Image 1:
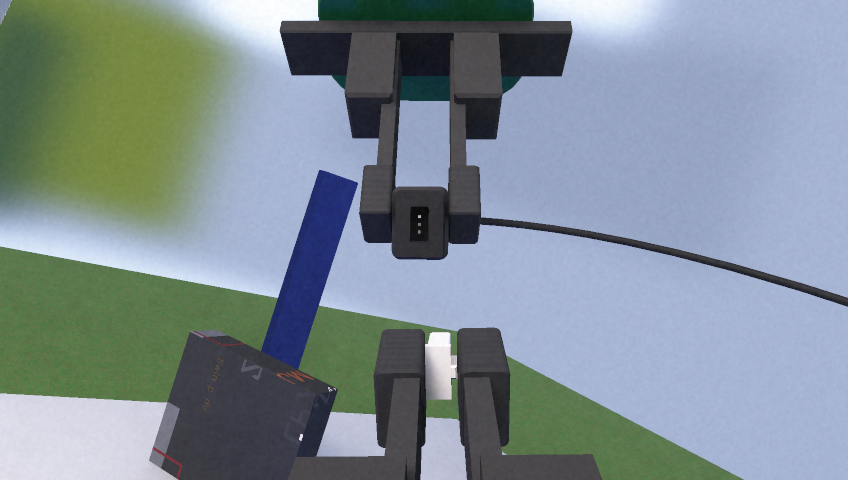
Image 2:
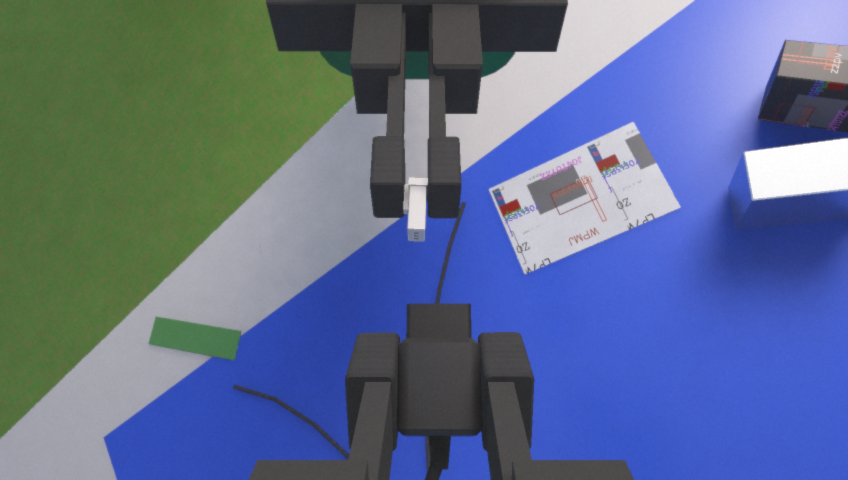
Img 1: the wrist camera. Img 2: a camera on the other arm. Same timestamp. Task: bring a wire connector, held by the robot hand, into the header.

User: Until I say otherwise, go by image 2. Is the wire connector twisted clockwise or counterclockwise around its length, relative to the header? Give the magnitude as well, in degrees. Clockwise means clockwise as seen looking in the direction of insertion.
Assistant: 2 degrees counterclockwise

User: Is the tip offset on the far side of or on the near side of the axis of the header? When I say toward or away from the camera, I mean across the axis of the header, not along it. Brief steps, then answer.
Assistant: Tip at (416, 235), header at (438, 312)
Gap along the axis ≈ 26.1 mm
Pushed straight in, it lands at (415, 335)
Its miss has a component of 22.4 px to the far side
Scale that way ≈ 0.84 px/mm
Offset = 22.4 / 0.84 = 26.7 mm
=> Far side
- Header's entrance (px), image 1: (419, 224)
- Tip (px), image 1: (440, 352)
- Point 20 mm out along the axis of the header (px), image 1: (416, 229)
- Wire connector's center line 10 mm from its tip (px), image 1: (438, 366)
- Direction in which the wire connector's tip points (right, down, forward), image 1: [0.06, -0.09, 0.99]
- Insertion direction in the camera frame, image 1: [0.02, -0.08, 1.00]
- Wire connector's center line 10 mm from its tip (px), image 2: (417, 200)
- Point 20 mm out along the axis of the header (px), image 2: (438, 221)
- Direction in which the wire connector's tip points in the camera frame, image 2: [-0.04, 0.94, -0.34]
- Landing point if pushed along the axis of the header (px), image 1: (440, 325)

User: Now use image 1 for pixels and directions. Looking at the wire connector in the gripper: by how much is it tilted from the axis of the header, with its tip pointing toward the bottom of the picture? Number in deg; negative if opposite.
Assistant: -1
